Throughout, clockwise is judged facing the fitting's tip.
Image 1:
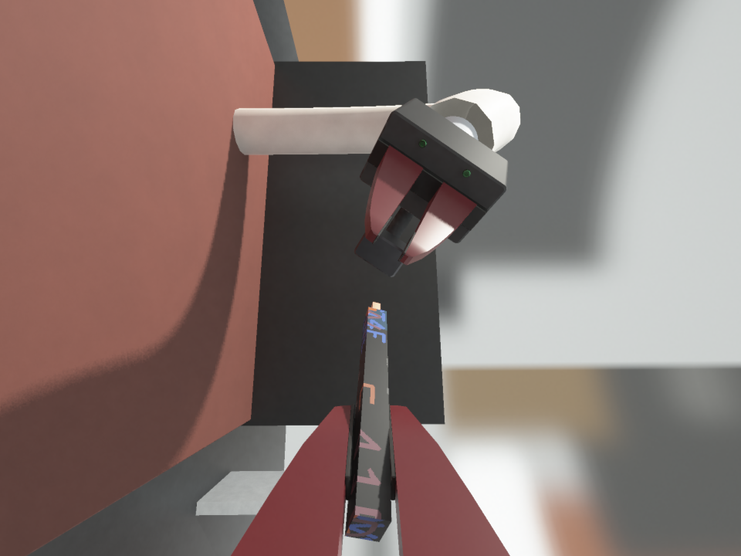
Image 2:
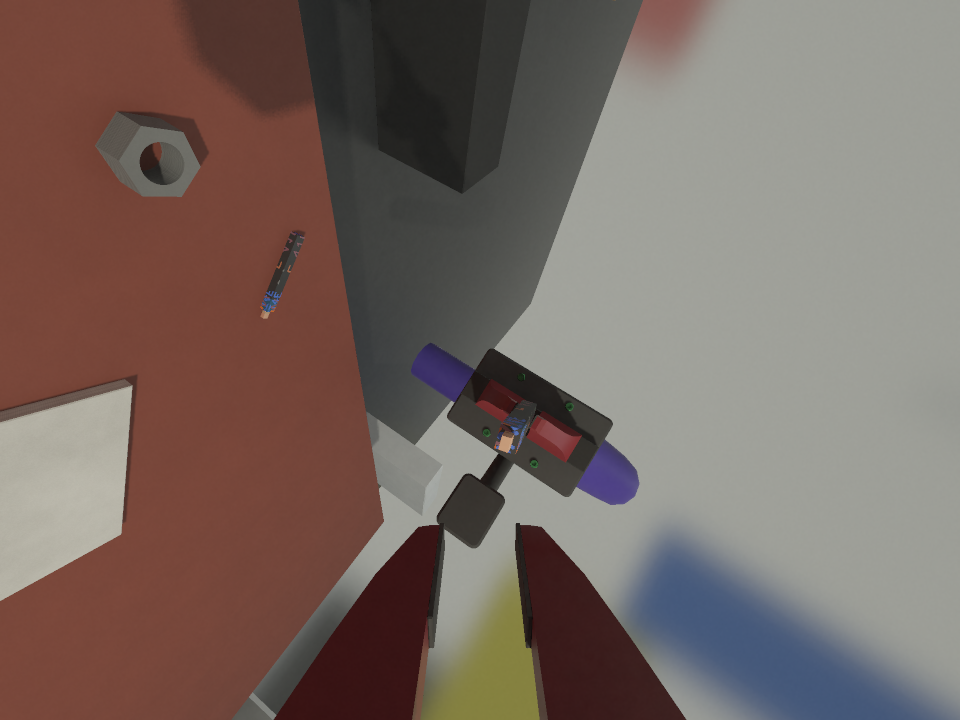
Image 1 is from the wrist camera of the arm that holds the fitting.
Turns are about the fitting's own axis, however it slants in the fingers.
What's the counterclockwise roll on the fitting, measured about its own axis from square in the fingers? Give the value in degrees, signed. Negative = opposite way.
+15
